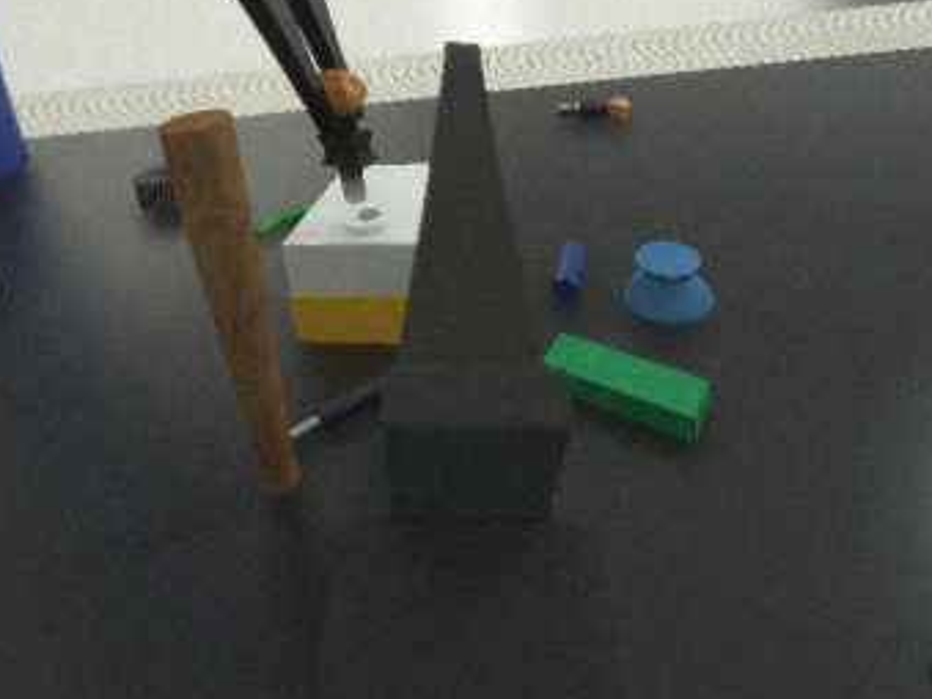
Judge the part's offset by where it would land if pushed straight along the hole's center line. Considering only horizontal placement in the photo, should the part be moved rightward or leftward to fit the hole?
It should be moved rightward.
